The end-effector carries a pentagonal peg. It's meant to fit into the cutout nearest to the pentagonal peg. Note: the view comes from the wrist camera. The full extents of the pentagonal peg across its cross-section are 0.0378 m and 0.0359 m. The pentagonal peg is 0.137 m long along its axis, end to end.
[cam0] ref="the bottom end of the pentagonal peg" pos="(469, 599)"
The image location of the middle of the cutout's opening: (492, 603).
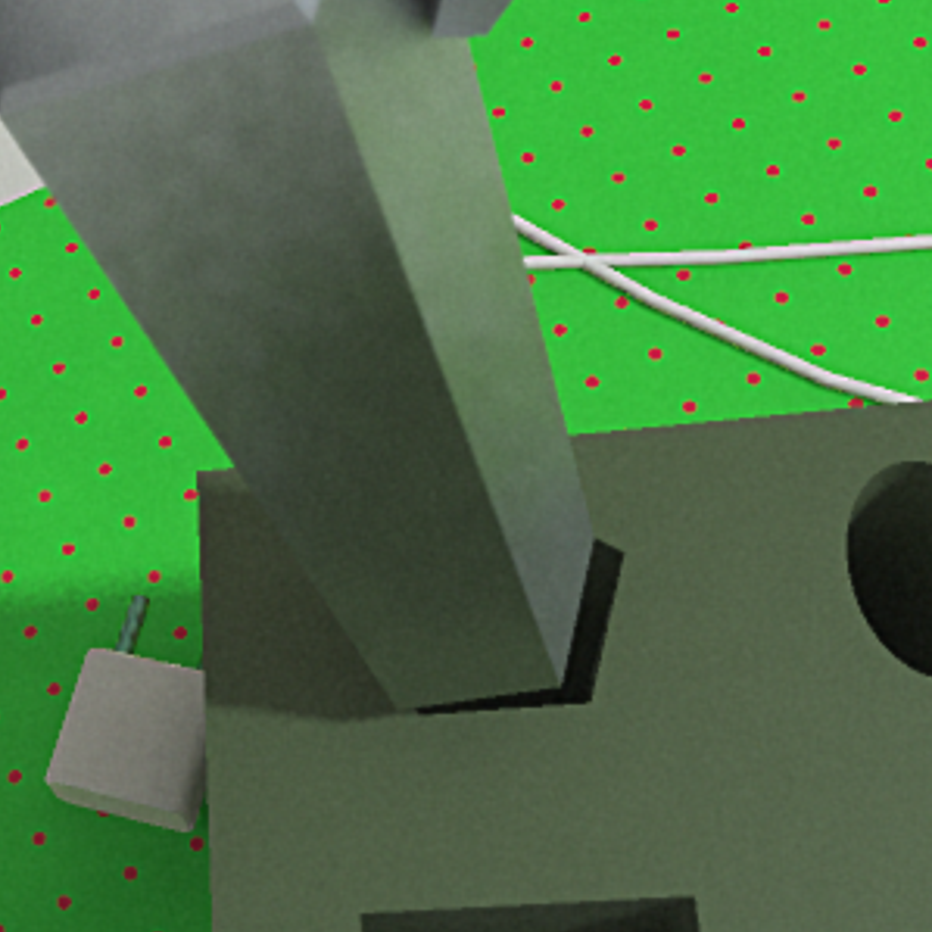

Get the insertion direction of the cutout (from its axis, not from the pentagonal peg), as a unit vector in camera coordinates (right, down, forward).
[0.17, 0.34, 0.92]

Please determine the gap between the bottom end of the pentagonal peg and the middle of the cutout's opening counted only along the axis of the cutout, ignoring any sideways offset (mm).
11.6 mm

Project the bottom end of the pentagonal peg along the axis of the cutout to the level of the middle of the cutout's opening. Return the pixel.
(466, 629)

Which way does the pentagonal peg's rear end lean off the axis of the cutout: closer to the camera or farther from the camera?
Closer

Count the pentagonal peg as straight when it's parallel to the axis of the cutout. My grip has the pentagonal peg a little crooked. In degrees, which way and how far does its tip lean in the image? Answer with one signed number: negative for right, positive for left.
-11°

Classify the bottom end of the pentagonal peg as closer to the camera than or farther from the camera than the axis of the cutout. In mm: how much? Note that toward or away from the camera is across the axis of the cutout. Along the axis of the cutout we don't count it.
Closer, 4.8 mm
